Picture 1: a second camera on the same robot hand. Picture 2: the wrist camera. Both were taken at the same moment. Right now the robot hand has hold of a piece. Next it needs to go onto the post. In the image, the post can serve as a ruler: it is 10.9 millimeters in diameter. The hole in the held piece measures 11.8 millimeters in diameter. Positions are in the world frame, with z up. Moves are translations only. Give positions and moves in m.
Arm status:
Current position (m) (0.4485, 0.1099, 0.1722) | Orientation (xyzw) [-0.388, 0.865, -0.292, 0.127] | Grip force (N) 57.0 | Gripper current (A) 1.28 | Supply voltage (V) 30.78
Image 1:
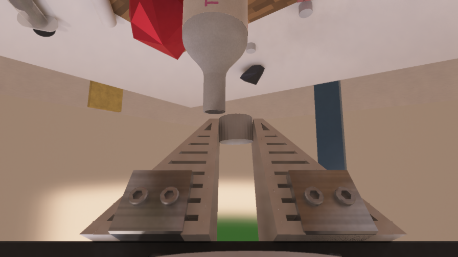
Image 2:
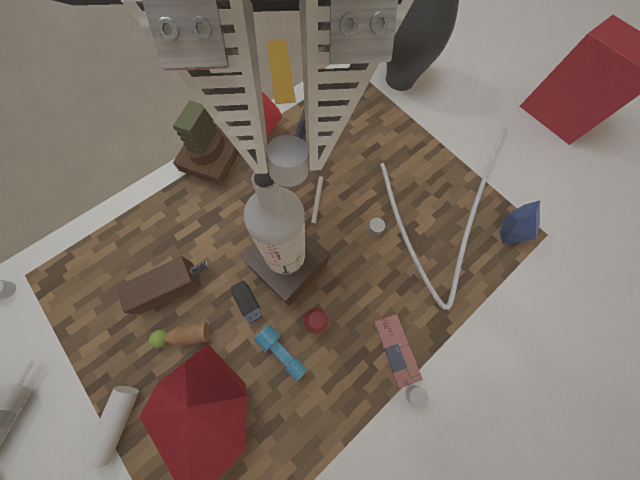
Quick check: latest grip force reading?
57.0 N
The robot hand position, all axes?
(0.4485, 0.1099, 0.1722)
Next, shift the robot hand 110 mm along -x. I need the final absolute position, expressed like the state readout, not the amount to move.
(0.3385, 0.1099, 0.1722)
